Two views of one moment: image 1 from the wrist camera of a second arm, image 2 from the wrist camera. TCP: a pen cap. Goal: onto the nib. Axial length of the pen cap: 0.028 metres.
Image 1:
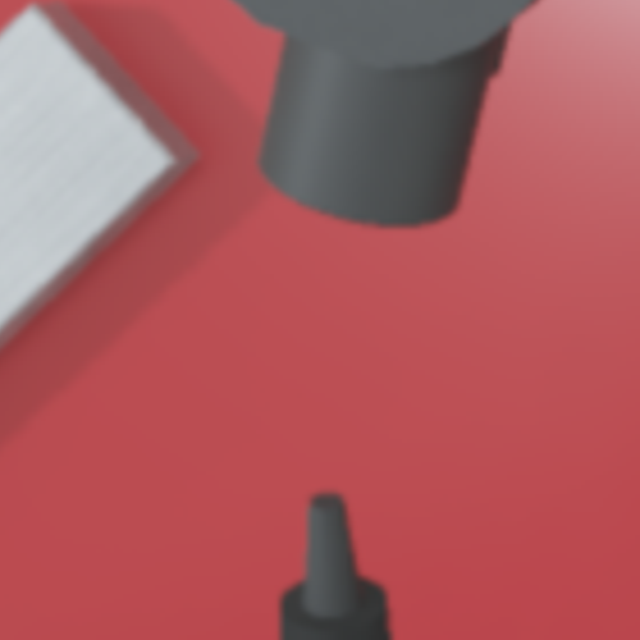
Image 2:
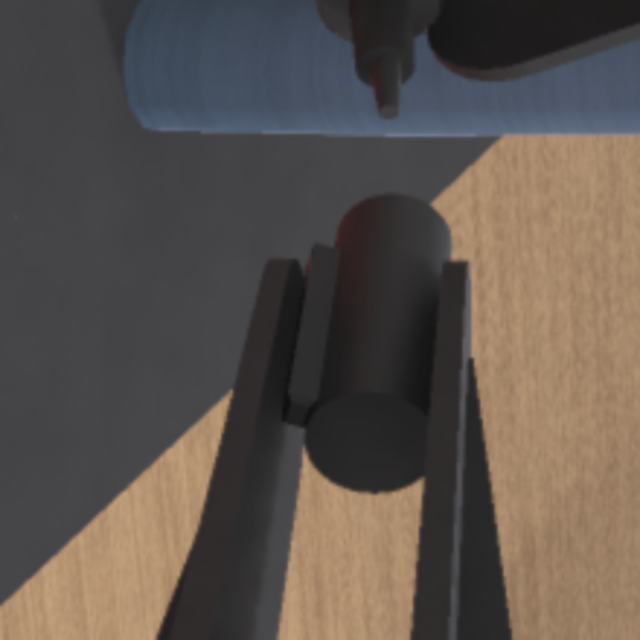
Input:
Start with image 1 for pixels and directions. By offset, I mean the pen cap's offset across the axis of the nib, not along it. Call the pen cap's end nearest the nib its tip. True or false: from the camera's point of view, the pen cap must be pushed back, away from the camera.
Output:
True

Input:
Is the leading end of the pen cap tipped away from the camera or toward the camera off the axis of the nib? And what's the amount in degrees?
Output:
0.0 degrees

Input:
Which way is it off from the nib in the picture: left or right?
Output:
Right

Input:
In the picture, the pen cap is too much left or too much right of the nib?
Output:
Too much right

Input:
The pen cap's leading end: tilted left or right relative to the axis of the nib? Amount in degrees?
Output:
15.0 degrees left
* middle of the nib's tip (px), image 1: (326, 499)
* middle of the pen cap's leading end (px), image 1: (358, 185)
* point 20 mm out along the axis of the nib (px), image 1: (304, 175)
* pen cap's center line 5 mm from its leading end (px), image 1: (377, 100)
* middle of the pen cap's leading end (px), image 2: (394, 239)
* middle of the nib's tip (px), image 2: (388, 112)
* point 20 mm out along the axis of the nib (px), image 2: (399, 261)
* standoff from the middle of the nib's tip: 20 mm
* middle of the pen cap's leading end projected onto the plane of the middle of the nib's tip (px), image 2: (384, 93)
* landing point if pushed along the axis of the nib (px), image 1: (376, 504)

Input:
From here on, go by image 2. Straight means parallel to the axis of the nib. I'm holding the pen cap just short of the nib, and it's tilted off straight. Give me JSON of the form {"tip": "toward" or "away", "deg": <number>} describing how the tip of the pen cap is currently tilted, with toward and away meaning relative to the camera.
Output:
{"tip": "away", "deg": 13.6}

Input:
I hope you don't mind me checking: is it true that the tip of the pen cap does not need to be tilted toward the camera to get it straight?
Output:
No
